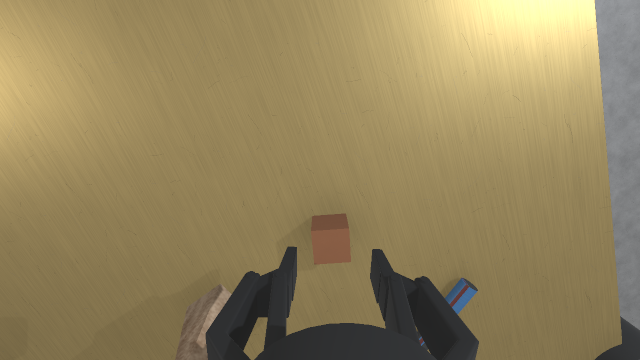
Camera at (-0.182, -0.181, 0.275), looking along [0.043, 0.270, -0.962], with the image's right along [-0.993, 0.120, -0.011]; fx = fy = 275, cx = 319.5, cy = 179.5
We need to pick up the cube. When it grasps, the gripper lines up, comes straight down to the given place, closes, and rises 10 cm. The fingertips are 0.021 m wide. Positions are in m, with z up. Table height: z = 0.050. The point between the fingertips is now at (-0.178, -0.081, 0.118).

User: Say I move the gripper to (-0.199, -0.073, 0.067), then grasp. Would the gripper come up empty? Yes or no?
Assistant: Yes

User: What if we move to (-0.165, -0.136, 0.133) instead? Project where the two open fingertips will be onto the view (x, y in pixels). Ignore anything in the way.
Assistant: (257, 191) and (346, 193)

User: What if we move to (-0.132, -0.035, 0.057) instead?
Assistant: (261, 273) and (313, 274)

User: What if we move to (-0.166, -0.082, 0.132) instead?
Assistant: (276, 273) and (356, 276)

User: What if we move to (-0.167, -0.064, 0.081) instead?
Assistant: (290, 255) and (351, 256)

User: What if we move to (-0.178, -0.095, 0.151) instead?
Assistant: (287, 272) and (379, 275)

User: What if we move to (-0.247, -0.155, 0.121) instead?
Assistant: (400, 135) and (486, 137)

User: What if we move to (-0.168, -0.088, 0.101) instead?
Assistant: (283, 240) and (352, 242)
